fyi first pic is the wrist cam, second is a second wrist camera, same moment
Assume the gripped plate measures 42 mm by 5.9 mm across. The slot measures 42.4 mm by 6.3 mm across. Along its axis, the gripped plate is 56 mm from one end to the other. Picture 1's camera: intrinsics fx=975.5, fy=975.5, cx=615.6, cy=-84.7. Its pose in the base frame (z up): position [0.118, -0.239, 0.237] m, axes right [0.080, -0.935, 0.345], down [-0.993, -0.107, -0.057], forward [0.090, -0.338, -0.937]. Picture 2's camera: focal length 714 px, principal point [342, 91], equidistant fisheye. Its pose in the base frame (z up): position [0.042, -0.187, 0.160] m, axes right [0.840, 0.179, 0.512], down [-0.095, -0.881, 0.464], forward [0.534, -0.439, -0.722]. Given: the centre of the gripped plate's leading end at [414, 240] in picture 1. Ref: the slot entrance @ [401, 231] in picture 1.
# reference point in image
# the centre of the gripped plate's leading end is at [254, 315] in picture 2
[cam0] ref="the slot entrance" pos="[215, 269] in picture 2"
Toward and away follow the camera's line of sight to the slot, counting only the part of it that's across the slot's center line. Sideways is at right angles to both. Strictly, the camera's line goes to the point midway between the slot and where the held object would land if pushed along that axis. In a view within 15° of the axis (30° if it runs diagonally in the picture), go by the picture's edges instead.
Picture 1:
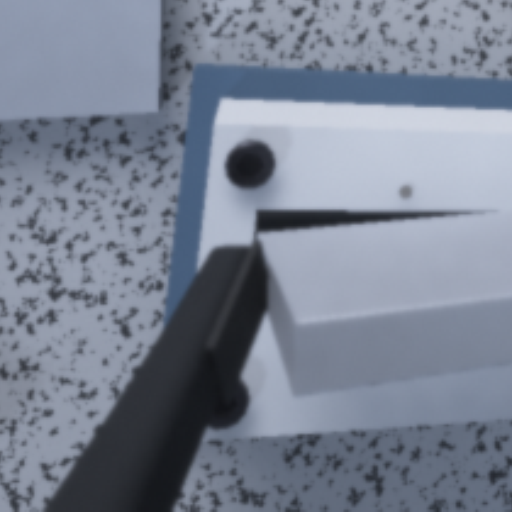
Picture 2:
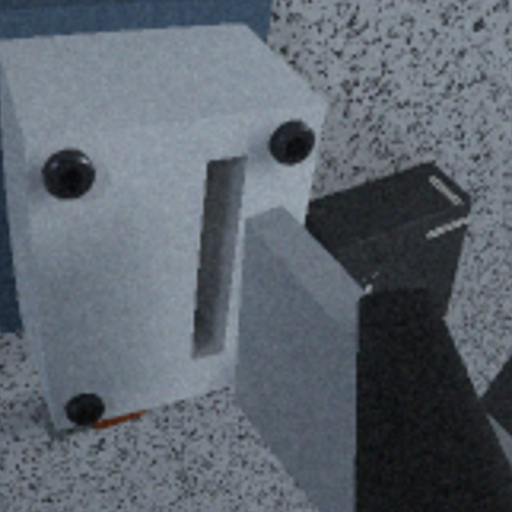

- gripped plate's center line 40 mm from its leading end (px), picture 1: [491, 291]
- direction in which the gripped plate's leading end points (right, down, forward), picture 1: [-0.39, 0.17, 0.91]
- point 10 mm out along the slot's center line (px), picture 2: [242, 311]
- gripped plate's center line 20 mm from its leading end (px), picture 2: [333, 411]
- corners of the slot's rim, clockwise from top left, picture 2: [207, 161], [247, 155], [223, 352], [191, 361]
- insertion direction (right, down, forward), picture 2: [-0.51, -0.46, 0.72]
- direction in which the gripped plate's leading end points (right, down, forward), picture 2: [-0.60, -0.48, 0.64]
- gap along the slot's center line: 11.2 mm
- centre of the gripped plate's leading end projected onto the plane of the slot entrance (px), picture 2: [224, 268]
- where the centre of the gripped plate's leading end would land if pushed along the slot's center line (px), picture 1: [403, 221]
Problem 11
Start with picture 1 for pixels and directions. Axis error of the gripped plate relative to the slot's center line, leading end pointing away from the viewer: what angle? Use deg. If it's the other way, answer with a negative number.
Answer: 4
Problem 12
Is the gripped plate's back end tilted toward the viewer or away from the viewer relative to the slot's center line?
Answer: toward
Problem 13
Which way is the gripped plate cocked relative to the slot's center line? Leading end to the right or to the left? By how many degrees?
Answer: left, 6 degrees
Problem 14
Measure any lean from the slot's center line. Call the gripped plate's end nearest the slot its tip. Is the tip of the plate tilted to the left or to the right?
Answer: The tip is tilted to the left.
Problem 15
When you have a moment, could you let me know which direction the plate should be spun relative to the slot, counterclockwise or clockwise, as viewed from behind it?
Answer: Clockwise
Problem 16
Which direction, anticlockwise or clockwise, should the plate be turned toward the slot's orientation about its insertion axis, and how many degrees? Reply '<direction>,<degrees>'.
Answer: clockwise,5
